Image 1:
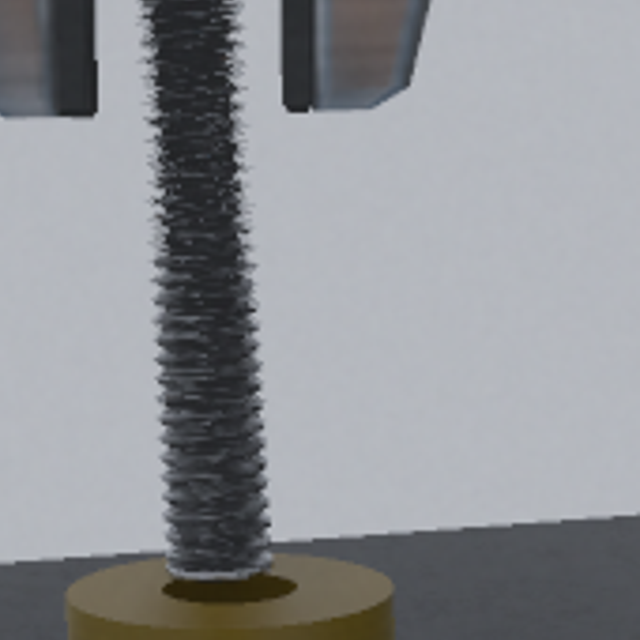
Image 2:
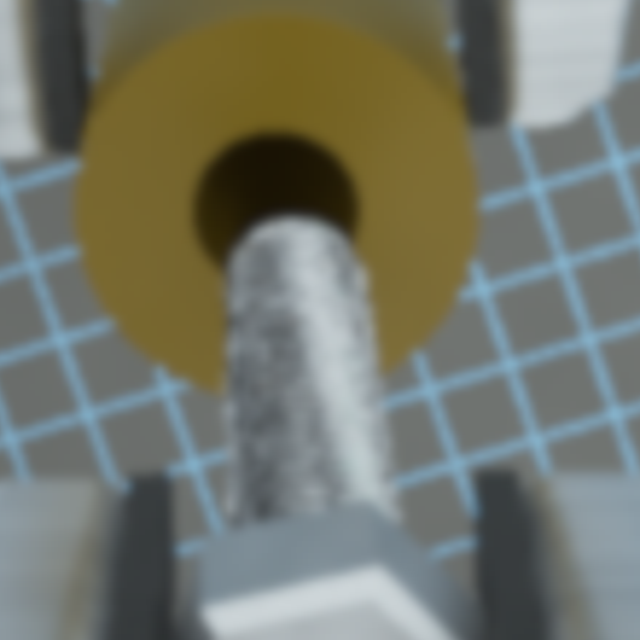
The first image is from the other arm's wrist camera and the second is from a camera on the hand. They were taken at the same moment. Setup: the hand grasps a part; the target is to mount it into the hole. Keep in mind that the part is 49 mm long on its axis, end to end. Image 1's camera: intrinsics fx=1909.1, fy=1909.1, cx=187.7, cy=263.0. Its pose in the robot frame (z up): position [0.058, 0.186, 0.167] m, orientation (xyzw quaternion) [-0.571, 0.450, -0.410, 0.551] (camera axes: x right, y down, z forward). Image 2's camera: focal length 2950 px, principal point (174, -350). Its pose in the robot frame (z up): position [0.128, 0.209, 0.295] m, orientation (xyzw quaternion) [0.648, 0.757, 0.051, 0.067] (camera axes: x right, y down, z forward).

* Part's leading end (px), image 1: (219, 570)
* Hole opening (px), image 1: (229, 587)
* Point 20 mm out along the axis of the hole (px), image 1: (221, 301)
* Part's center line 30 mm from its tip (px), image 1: (197, 152)
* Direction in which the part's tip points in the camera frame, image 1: [0.05, 1.00, 0.07]
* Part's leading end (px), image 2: (294, 285)
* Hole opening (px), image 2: (275, 211)
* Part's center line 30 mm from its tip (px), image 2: (312, 523)
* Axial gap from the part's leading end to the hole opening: 0.2 mm
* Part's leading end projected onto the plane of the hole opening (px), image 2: (294, 283)
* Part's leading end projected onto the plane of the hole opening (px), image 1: (219, 574)
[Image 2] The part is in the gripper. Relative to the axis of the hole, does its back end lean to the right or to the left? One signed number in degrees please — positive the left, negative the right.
-1
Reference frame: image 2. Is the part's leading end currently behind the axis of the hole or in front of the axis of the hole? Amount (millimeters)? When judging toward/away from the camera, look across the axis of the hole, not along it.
Behind, 4.2 mm
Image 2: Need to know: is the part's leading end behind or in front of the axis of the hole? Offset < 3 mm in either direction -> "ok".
Behind
